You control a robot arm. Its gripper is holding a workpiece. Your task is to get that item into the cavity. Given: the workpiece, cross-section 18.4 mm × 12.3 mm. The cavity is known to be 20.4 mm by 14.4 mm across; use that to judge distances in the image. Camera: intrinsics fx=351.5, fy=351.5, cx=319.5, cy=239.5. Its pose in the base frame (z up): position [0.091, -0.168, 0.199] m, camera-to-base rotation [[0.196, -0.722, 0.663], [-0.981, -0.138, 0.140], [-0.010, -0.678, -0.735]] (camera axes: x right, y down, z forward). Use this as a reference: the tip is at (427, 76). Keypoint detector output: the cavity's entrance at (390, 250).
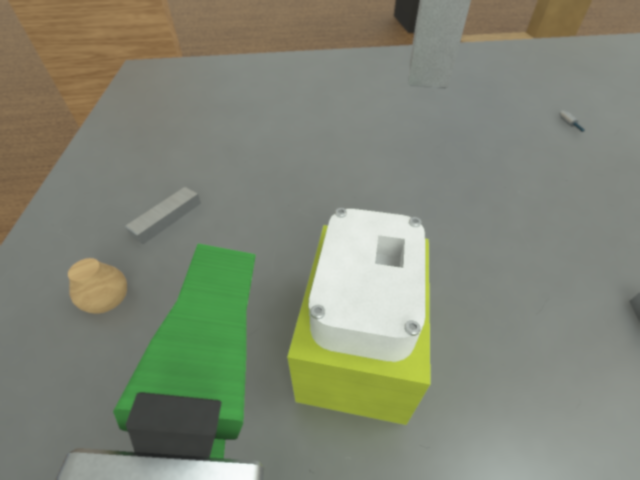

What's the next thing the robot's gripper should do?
Move the workpiece 0.8 mm further from the camera. Then slide it straight in.

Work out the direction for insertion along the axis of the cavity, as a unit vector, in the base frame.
[0.00, 0.00, -1.00]

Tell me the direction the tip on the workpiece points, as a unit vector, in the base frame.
[0.00, 0.00, -1.00]

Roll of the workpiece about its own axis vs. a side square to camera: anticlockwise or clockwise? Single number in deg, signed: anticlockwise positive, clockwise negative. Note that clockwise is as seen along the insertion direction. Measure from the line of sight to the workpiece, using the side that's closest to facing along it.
5

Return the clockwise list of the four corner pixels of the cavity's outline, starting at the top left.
(378, 235), (405, 238), (403, 268), (374, 263)

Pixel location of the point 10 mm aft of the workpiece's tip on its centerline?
(434, 44)

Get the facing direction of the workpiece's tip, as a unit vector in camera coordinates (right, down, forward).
[0.01, 0.68, 0.74]

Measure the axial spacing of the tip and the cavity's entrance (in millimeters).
89.7

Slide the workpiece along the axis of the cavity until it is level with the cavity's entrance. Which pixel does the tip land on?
(390, 252)

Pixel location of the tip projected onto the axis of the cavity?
(427, 75)
